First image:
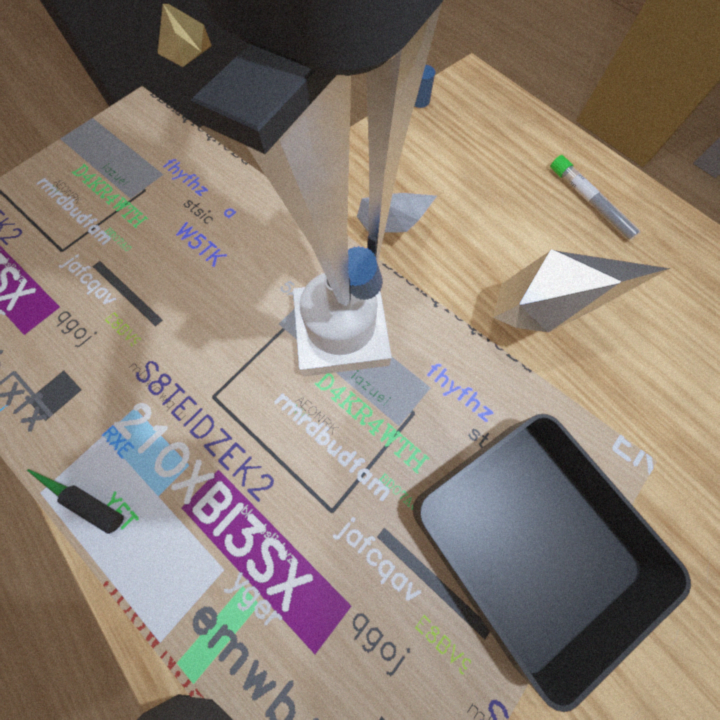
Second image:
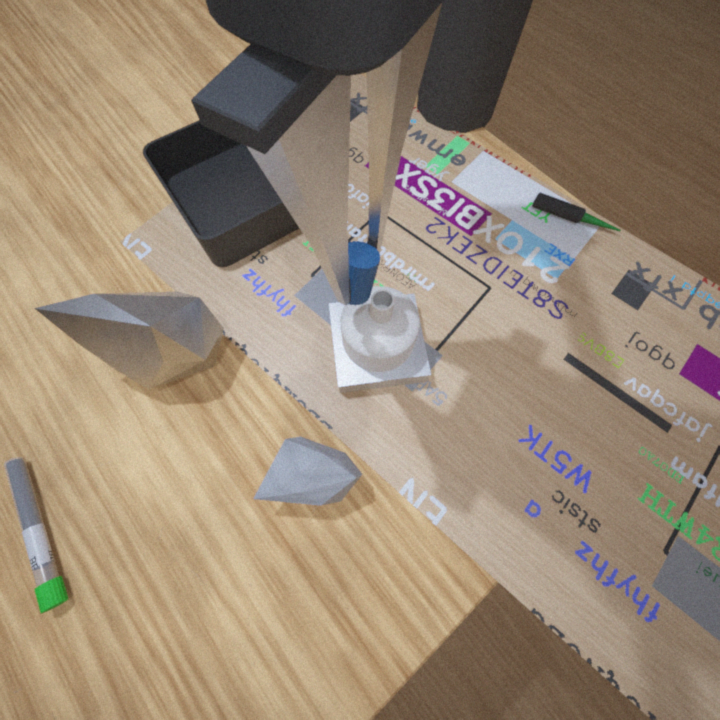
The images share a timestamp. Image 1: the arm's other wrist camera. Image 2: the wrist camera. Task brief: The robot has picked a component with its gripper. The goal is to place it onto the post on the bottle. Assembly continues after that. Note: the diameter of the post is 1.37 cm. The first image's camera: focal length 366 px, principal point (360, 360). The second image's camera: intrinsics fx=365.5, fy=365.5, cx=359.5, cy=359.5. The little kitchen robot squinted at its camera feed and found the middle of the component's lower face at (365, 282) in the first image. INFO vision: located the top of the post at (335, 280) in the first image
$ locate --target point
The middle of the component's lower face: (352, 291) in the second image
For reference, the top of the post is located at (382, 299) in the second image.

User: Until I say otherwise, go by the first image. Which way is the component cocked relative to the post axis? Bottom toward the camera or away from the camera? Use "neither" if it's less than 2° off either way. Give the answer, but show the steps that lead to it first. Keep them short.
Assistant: Bottom at (365, 282)
20 mm back along its center line: (359, 270)
If it were straight, that would be at (365, 262)
The difference has a component of 7.4 px toward the camera
At about 1.64 px/mm, that's 7.4 / 1.64 = 4.5 mm
Its back end leans asin(4.5 / 20) = 13° that way, so its bottom points away from the camera
Final answer: away
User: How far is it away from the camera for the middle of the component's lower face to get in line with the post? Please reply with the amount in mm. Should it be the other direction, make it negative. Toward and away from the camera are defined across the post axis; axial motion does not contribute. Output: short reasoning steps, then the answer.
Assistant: The first image: bottom at (365, 282), post at (335, 280)
The second image: bottom at (352, 291), post at (382, 299)
Let g be the gap along the axis, d the offset away from the first image's camera, and s the offset to the right in the first image
s ≈ 17.0 mm
In the first image it looks -2.9 mm out along the axis: 0.53 g + 0.84 d - 0.06 s = -2.9
In the second image it looks 2.5 mm out along the axis: 0.49 g - 0.86 d - 0.15 s = 2.5
Solving: g = 3.0 mm, d = -4.1 mm
Final answer: 4.1
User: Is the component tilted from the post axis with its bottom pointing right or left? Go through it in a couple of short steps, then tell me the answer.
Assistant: Bottom at (365, 282)
20 mm back along its center line: (359, 270)
If it were straight, that would be at (365, 262)
The difference has a component of 6.8 px left
At about 1.91 px/mm, that's 6.8 / 1.91 = 3.6 mm
Its back end leans asin(3.6 / 20) = 10° that way, so its bottom points right
Final answer: right
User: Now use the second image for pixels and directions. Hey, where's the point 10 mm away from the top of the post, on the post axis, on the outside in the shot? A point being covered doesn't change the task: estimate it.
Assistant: (383, 290)
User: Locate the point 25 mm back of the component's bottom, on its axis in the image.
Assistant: (360, 257)
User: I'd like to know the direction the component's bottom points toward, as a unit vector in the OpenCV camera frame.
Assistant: [-0.17, 0.54, 0.82]
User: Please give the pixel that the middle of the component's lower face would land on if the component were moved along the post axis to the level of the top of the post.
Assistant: (352, 294)
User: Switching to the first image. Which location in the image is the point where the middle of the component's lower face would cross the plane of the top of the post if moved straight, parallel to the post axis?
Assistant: (365, 285)
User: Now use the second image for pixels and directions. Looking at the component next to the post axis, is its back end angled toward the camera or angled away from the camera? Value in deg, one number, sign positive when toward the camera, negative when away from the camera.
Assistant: -14
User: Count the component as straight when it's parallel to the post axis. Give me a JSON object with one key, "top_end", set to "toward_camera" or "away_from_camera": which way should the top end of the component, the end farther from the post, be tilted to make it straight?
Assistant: {"top_end": "toward_camera"}
